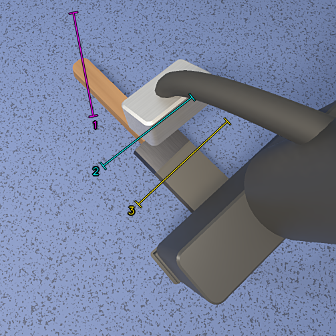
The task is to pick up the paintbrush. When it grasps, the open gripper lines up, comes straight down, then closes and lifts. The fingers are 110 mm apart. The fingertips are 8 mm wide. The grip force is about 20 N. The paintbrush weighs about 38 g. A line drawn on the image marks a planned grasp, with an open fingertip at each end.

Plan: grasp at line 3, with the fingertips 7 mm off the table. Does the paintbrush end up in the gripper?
Yes.
